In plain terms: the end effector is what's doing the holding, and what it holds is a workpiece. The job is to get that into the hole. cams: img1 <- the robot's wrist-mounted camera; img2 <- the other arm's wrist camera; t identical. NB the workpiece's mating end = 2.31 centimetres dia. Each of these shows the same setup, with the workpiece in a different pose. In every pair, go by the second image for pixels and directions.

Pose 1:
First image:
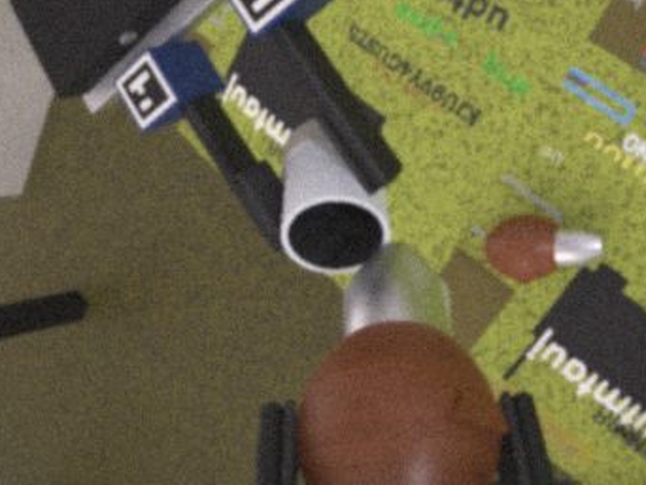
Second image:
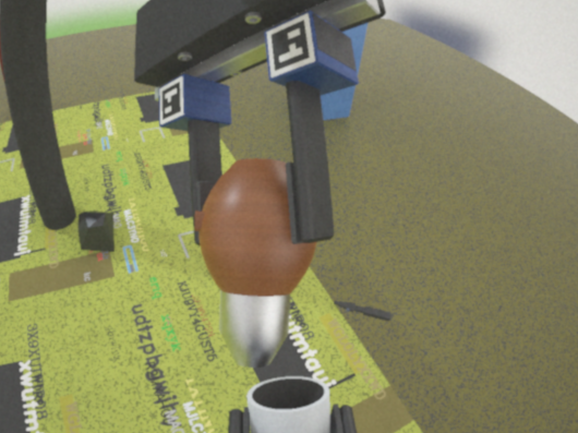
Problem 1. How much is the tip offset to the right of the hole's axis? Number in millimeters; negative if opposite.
-10.9

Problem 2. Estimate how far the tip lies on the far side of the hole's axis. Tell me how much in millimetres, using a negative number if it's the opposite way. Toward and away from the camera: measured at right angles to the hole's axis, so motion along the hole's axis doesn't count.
8.3

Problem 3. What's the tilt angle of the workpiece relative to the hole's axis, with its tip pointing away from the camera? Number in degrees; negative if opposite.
-3
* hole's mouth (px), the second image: (288, 392)
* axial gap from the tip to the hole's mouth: 8.8 mm

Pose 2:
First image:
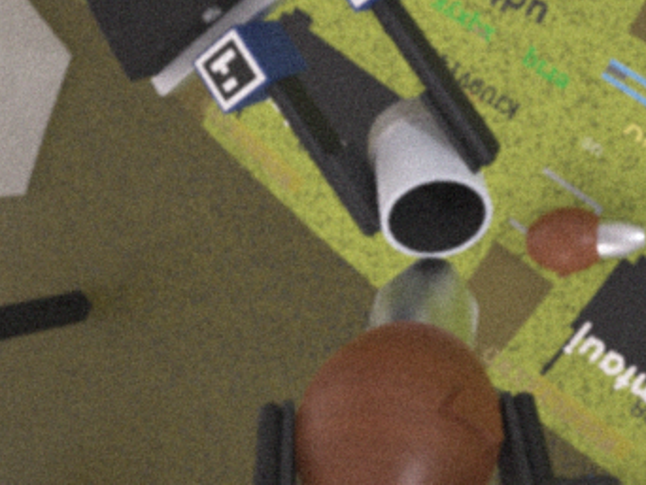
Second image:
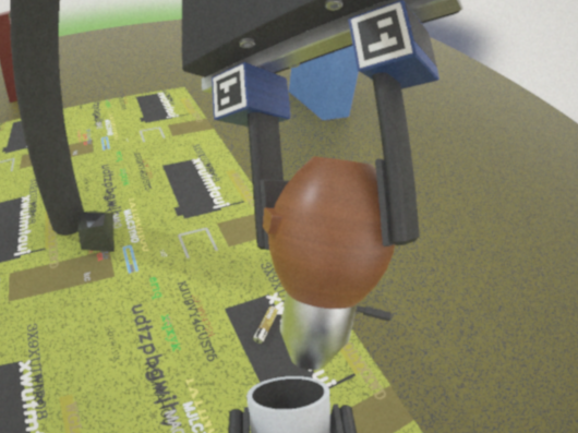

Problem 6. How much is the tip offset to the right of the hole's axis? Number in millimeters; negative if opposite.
7.4

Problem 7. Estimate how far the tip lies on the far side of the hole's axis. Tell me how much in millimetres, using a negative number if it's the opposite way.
8.4

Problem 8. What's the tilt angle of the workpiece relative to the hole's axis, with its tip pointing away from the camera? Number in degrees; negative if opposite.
9
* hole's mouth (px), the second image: (288, 392)
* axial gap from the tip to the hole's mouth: 7.6 mm

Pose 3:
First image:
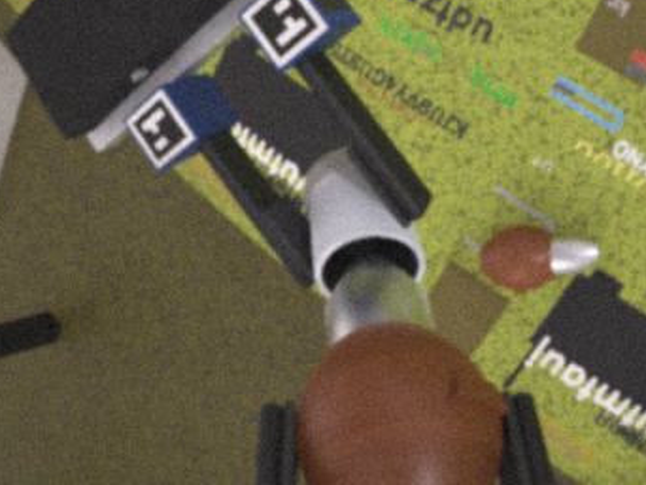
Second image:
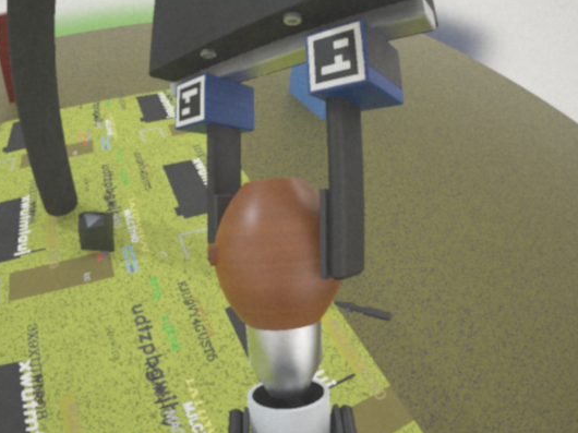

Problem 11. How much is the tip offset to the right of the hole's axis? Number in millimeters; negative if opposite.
-0.1

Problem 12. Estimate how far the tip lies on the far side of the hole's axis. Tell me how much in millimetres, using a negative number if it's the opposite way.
-0.2

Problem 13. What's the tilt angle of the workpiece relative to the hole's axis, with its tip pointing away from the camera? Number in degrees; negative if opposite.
0
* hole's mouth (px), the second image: (288, 392)
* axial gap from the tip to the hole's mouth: 0.7 mm

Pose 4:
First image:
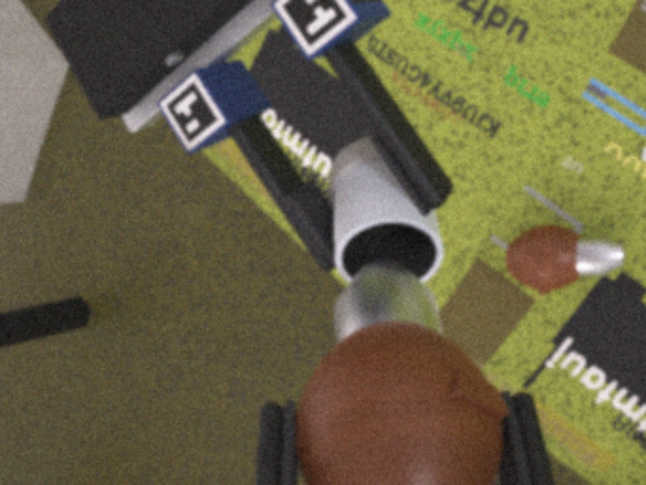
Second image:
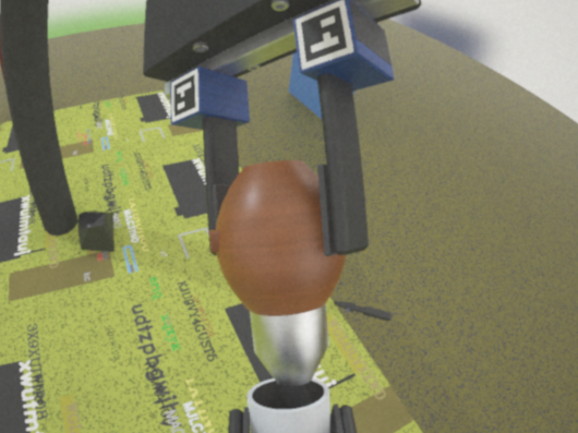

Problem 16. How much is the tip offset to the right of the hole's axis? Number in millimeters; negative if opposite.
2.3

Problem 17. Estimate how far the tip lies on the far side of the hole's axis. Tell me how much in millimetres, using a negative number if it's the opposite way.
-0.5

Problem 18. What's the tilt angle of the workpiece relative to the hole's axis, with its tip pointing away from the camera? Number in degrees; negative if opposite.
1
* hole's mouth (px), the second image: (288, 392)
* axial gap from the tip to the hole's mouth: 5.5 mm

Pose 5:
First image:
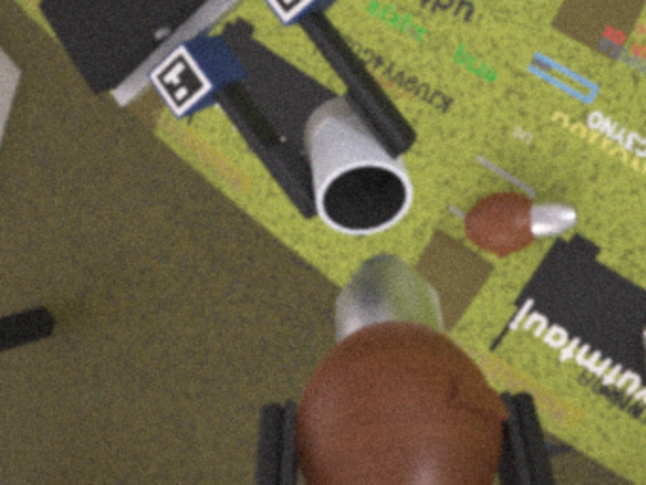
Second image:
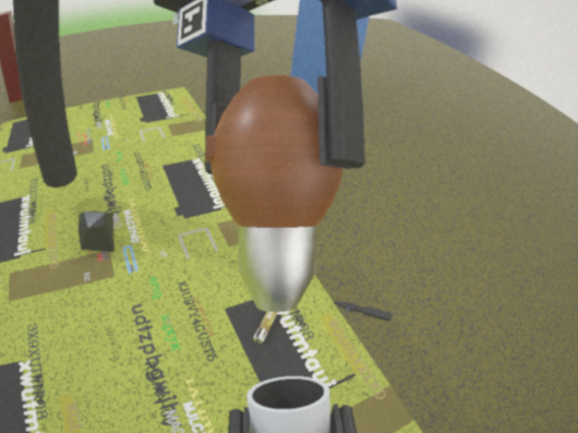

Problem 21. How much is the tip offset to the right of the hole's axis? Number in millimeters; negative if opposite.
-1.6

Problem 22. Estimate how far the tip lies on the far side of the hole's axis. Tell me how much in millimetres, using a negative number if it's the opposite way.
-1.6

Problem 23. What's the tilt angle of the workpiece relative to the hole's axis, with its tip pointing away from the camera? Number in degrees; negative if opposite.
3
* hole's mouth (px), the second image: (288, 392)
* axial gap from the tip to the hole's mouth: 29.9 mm
